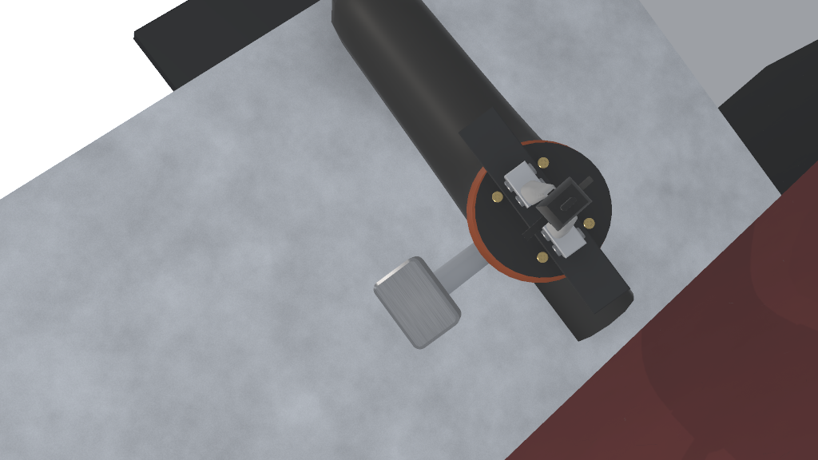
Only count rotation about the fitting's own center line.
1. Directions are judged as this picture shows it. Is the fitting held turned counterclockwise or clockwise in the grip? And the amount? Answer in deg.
5 degrees counterclockwise
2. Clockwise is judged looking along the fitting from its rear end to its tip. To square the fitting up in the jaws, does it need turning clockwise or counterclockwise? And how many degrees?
5 degrees counterclockwise
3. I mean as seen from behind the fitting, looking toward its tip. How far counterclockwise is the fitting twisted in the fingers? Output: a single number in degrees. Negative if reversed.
-5
